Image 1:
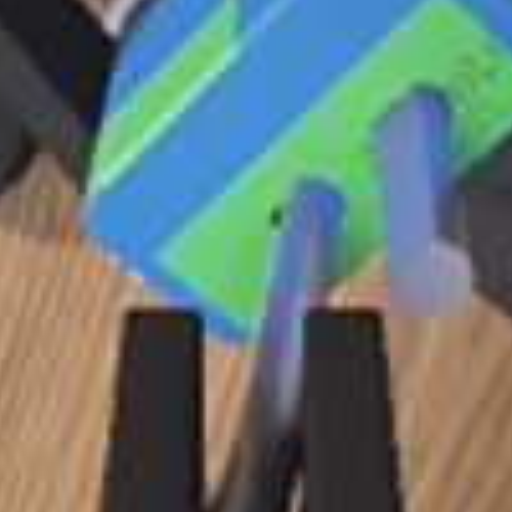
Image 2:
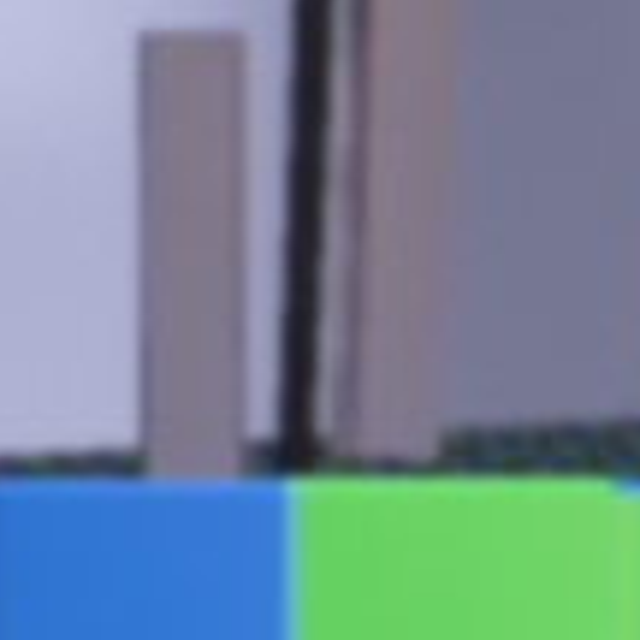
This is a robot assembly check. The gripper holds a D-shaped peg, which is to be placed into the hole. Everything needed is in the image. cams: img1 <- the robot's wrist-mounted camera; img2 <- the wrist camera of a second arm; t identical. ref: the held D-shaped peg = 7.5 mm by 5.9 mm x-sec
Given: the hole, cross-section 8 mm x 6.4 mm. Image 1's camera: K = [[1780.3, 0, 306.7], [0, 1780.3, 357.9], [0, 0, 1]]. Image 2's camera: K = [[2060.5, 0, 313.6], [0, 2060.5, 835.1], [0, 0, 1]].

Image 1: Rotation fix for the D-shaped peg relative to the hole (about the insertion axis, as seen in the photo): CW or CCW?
CW
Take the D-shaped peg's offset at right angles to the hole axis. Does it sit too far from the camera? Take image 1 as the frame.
No.
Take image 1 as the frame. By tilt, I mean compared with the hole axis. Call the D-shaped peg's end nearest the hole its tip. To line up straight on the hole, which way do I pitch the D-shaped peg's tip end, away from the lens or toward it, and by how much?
Toward the lens, 3°
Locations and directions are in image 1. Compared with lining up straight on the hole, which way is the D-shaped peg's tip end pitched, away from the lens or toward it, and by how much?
Away from the lens, 3°
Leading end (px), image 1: [306, 209]
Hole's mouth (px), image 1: [308, 212]
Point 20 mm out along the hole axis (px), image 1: [308, 313]
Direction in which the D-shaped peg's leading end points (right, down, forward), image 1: [0.09, -0.50, 0.86]
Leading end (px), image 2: [383, 457]
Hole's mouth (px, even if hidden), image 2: [400, 500]
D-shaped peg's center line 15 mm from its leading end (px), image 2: [391, 235]
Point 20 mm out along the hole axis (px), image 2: [402, 211]
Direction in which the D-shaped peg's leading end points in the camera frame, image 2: [-0.03, 0.98, 0.20]
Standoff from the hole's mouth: 2.9 mm
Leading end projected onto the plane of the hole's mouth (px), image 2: [383, 498]
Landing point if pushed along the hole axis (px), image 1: [306, 195]
